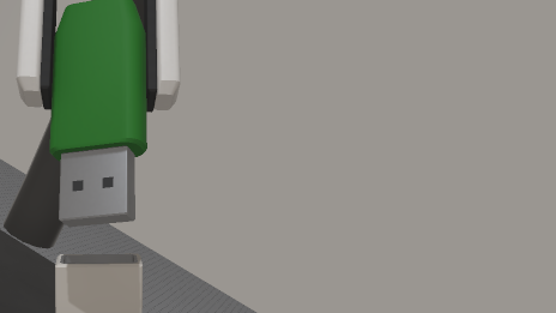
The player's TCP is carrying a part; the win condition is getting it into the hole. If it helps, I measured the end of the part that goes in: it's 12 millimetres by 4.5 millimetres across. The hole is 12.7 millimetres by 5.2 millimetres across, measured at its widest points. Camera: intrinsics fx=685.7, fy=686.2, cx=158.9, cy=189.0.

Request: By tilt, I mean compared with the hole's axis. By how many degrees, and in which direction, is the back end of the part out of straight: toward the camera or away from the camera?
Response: 28.2°, away from the camera
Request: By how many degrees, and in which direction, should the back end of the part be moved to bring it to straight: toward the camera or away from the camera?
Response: 28.2°, toward the camera
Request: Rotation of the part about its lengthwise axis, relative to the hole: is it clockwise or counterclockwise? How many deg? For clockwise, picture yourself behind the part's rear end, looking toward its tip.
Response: 20.2° clockwise
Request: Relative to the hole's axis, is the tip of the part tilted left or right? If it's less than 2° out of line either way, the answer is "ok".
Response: ok
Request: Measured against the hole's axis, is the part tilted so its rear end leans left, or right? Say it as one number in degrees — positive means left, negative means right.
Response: -0.8
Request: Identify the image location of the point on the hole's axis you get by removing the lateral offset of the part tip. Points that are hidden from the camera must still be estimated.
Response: (99, 209)
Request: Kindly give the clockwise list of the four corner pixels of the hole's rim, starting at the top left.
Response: (64, 255), (133, 255), (134, 262), (63, 263)
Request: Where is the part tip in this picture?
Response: (97, 220)
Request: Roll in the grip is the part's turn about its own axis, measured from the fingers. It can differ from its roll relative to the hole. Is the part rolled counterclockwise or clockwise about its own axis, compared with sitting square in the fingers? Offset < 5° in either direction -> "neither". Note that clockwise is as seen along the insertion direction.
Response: Clockwise
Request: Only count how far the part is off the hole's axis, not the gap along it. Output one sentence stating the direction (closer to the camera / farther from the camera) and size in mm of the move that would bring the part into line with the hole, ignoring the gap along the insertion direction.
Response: Move it 9.9 mm farther from the camera.
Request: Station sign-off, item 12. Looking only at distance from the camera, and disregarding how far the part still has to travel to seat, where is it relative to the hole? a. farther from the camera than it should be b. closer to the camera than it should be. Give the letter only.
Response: b
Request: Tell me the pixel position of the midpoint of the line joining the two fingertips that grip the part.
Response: (98, 100)
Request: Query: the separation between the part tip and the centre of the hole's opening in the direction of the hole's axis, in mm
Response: 9.1
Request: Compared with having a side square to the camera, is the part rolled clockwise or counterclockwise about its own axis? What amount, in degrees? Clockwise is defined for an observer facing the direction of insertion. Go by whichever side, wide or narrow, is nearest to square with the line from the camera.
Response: 20.4° clockwise
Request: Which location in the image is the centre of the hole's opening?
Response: (99, 259)
